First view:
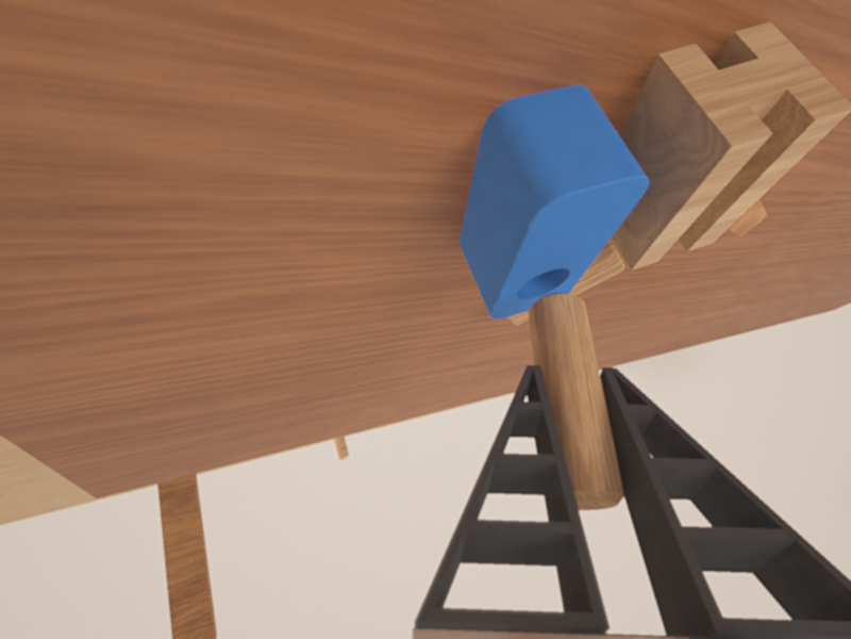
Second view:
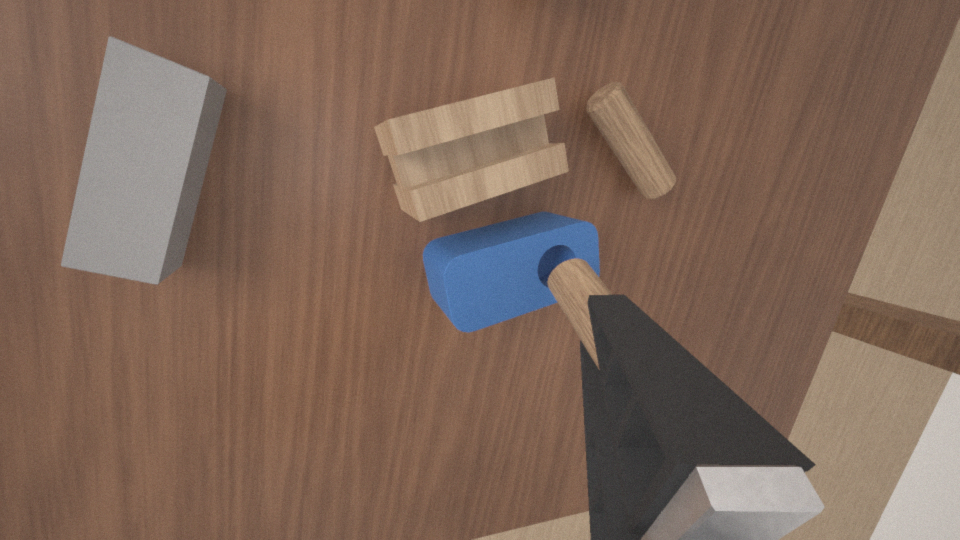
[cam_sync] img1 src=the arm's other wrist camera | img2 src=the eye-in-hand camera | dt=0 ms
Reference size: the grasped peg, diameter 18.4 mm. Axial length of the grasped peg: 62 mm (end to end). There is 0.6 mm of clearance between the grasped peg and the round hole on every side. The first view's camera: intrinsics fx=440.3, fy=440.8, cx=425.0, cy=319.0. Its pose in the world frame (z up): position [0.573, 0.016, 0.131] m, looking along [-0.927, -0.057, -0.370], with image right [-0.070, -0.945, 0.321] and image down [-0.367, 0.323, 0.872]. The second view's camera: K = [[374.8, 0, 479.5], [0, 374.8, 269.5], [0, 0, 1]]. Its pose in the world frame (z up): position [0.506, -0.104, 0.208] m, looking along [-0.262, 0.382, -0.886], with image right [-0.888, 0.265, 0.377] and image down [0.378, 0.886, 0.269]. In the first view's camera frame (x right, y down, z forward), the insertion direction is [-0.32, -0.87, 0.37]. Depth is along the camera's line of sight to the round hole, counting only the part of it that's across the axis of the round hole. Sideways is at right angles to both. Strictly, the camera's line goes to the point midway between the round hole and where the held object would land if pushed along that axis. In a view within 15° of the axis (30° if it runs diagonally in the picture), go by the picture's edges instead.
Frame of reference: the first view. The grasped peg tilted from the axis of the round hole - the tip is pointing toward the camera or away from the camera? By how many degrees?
18° away
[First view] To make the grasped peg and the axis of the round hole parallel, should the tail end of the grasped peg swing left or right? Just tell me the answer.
right
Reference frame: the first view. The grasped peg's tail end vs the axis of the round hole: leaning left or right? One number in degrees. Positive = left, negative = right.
14
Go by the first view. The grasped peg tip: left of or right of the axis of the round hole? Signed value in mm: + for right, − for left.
1
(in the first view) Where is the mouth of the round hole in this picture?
[543, 284]
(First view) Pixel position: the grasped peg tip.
[555, 305]
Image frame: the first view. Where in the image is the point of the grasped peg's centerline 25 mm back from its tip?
[566, 373]
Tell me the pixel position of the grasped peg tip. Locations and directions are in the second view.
[566, 274]
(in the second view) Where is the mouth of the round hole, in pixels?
[557, 267]
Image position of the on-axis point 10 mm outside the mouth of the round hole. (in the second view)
[571, 273]
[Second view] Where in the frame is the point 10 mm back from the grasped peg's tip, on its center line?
[578, 290]
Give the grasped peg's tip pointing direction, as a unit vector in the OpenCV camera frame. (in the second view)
[-0.26, -0.61, 0.74]
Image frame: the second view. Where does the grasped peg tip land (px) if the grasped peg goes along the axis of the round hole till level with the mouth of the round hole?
[554, 268]
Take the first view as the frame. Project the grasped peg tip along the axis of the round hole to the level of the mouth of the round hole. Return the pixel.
[544, 282]
